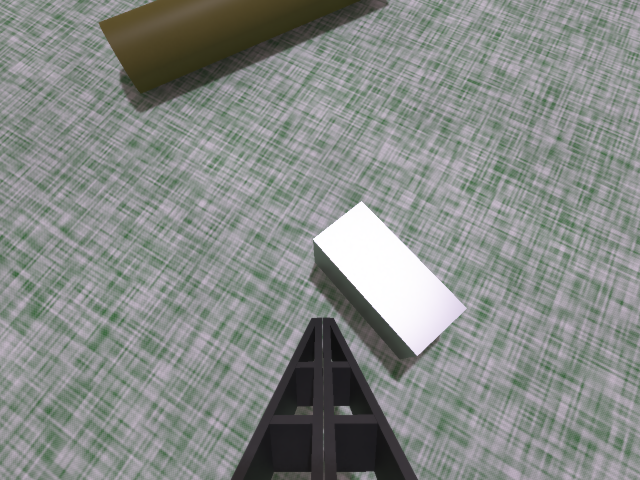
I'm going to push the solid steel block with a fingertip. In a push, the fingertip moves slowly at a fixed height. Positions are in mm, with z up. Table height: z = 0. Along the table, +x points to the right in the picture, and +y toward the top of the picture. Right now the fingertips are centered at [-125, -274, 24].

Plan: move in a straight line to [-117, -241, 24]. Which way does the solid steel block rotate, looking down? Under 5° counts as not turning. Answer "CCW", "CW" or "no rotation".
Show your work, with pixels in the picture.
The push goes from [322, 332] to [342, 246].
In the picture, it goes mostly up.
The center of mass is at [381, 282]. Projected to the push's height, it's at [384, 276].
The push's line passes left of the center of mass.
Pushing up, left of the center of mass, turns it clockwise.
Answer: CW
